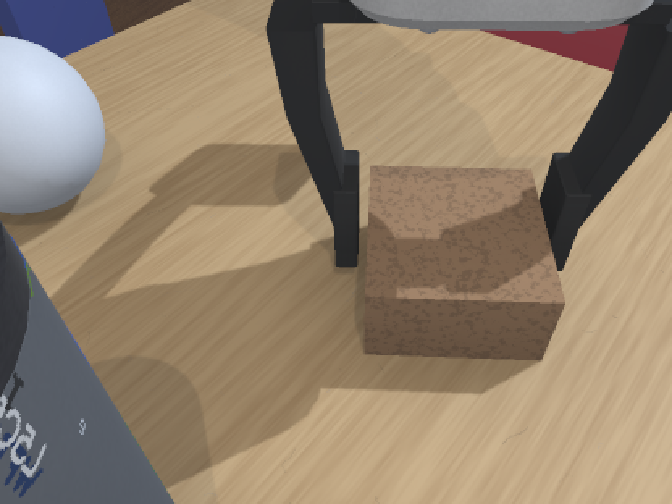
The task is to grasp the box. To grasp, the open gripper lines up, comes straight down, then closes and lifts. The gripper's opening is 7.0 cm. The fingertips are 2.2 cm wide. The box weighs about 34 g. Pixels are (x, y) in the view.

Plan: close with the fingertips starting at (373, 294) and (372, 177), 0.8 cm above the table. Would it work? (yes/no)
no
